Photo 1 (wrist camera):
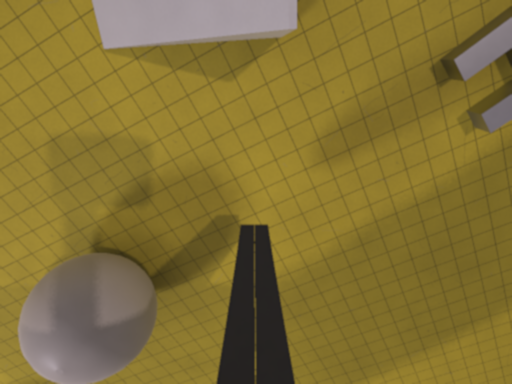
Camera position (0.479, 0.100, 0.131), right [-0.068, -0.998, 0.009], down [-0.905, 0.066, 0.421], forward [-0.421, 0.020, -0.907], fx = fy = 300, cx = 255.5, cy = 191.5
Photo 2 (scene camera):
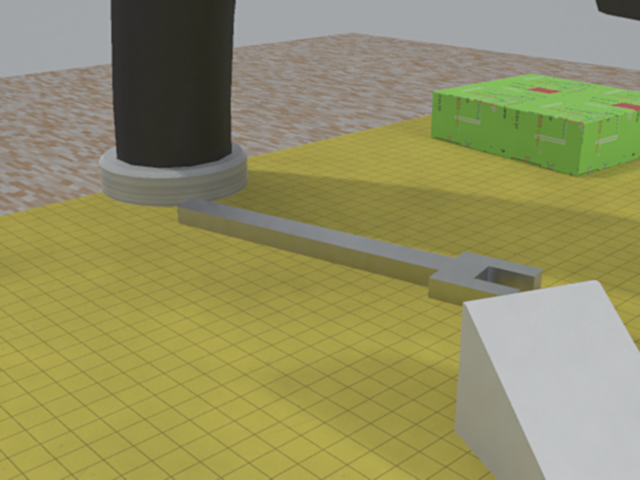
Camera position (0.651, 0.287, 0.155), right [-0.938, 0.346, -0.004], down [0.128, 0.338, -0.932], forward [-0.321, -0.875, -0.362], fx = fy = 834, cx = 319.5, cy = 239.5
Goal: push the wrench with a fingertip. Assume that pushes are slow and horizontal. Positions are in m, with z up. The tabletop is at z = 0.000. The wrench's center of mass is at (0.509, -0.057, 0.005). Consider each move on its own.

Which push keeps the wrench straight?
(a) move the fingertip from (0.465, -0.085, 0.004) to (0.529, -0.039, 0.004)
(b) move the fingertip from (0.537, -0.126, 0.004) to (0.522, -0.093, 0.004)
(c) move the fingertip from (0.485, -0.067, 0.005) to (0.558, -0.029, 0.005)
(b)

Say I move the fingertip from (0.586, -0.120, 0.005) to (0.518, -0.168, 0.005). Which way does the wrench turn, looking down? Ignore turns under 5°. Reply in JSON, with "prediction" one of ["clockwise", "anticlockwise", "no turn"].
{"prediction": "clockwise"}

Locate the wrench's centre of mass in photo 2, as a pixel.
(350, 250)

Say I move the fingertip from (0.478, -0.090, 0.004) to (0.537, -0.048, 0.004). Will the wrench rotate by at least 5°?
Yes.

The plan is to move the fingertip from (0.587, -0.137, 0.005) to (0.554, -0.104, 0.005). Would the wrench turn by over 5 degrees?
No

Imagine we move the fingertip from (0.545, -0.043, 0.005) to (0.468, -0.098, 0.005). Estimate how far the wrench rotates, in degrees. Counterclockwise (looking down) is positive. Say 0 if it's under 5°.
-41

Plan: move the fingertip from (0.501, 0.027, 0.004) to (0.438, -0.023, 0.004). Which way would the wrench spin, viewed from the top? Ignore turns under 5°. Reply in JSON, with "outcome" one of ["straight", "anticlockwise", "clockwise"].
{"outcome": "anticlockwise"}

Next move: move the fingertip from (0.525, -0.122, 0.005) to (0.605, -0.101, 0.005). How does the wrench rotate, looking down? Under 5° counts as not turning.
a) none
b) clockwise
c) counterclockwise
c

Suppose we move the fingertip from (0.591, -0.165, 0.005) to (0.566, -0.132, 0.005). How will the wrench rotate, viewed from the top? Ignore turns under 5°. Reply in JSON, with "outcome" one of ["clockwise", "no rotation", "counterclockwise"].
{"outcome": "no rotation"}

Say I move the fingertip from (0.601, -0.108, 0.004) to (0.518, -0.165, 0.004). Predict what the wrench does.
It slides, and turns clockwise by about 30° (seen from above).

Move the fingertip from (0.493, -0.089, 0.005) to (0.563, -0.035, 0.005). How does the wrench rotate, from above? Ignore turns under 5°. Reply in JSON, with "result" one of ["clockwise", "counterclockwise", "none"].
{"result": "counterclockwise"}

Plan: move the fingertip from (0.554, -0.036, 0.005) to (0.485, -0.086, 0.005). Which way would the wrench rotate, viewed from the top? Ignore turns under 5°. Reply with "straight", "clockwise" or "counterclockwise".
clockwise
